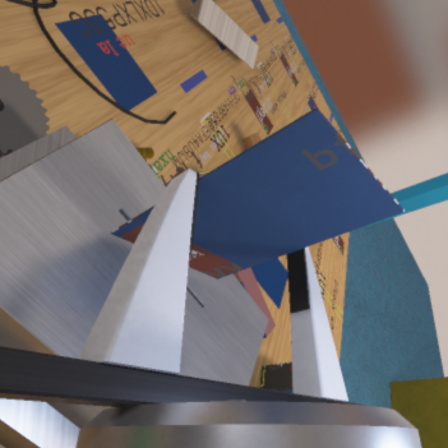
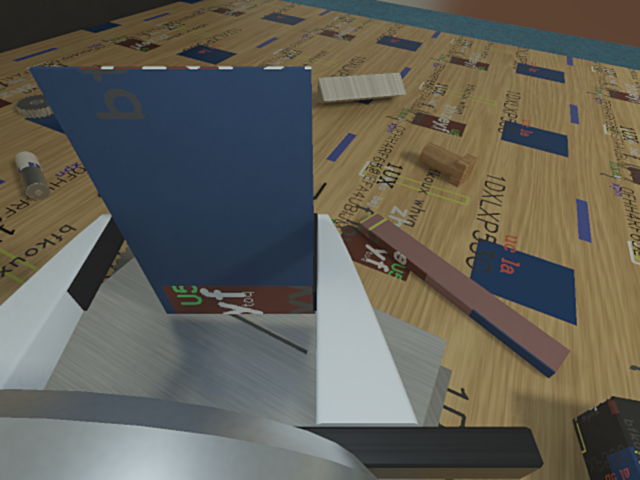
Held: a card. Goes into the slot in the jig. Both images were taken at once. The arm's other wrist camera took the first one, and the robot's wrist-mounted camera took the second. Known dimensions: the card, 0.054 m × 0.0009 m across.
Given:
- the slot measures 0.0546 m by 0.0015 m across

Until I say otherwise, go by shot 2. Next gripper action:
Tilt the card's back end 3.3° right, pivoting on its leading end. Roll it 27.2° clockwise, as seen from its back end. Then guide it straight in.

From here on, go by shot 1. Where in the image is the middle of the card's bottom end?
(170, 258)

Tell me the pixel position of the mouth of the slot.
(164, 261)

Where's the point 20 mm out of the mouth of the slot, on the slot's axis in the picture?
(199, 247)

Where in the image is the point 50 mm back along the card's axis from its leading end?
(266, 215)

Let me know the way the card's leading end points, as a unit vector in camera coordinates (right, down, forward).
[-0.76, 0.34, 0.55]

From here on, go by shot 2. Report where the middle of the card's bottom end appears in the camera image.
(241, 313)

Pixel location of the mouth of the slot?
(242, 318)

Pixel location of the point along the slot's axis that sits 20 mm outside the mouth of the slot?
(236, 286)

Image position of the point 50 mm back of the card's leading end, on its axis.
(211, 209)

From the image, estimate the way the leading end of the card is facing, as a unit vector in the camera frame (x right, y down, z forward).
[0.00, 0.70, 0.72]

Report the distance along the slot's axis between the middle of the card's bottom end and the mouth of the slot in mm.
3 mm

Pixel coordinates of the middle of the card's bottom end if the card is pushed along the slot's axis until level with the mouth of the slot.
(242, 318)

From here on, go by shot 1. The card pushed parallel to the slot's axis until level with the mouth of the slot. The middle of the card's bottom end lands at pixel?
(164, 260)

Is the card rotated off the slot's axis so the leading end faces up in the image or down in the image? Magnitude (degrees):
Down, 2.0°

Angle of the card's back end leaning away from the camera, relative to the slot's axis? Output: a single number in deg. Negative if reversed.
-2.7

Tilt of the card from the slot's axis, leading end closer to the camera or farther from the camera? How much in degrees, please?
Farther, 2.7°
